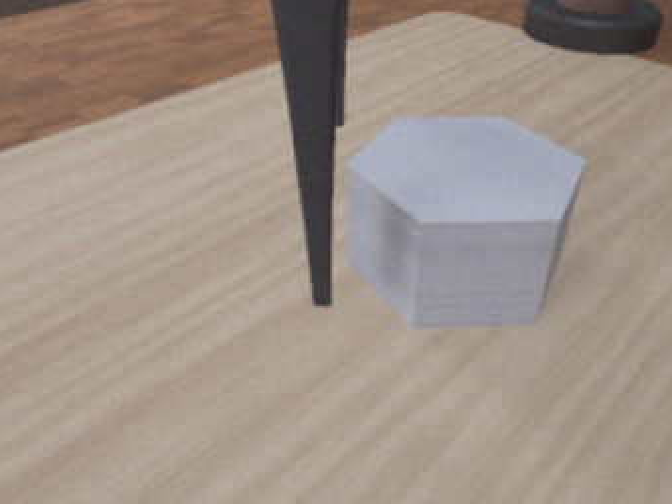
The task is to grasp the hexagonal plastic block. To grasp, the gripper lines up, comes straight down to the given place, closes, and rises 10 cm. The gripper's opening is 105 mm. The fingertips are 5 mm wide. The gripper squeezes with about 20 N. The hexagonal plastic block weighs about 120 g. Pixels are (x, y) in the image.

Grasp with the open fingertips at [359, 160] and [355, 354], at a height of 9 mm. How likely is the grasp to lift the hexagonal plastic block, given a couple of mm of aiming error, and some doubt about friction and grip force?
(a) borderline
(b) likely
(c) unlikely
c
